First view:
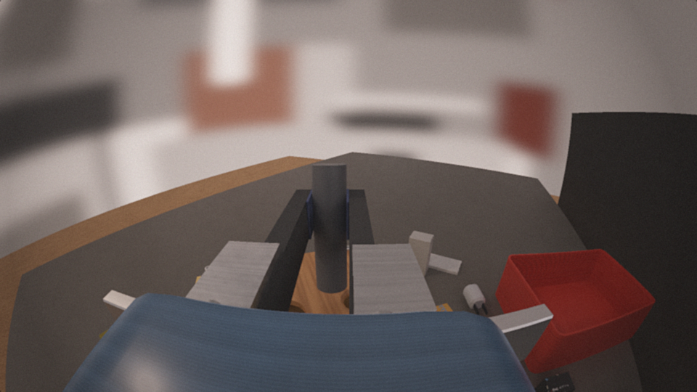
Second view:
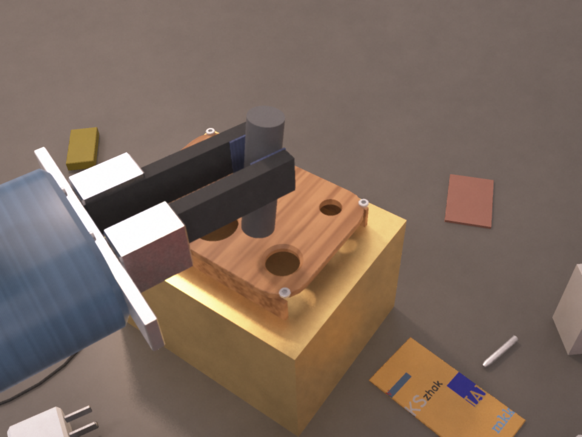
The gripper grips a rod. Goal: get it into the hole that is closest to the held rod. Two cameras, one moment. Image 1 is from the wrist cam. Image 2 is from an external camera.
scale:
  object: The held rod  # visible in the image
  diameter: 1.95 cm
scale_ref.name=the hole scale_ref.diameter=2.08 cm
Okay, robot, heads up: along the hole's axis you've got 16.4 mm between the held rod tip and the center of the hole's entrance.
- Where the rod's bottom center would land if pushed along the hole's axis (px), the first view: (332, 303)
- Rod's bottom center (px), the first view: (332, 285)
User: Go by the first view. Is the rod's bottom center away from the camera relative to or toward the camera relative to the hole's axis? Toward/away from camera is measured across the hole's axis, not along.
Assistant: Toward
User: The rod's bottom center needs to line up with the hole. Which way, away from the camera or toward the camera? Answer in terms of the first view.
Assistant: Away
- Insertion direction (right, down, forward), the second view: [0.03, 0.68, 0.73]
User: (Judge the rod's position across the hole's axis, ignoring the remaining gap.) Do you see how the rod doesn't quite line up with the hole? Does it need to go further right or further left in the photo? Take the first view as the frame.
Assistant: It needs to go further right.
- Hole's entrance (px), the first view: (358, 298)
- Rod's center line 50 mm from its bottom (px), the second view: (262, 157)
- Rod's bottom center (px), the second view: (258, 226)
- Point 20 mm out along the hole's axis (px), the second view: (280, 237)
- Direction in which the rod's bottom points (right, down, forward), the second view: [-0.09, 0.74, 0.67]
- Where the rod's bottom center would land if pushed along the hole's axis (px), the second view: (259, 245)
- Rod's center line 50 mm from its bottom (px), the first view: (329, 209)
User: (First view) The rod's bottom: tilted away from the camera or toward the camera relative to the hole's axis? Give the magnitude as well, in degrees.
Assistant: Toward, 8.2°
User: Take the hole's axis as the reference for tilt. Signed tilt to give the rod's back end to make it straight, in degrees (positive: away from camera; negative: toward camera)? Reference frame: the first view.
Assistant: -8.2°
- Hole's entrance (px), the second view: (282, 259)
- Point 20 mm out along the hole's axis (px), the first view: (359, 276)
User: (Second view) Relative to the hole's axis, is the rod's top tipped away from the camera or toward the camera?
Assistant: Away
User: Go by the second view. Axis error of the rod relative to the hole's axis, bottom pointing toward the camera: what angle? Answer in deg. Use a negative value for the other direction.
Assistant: 4.3
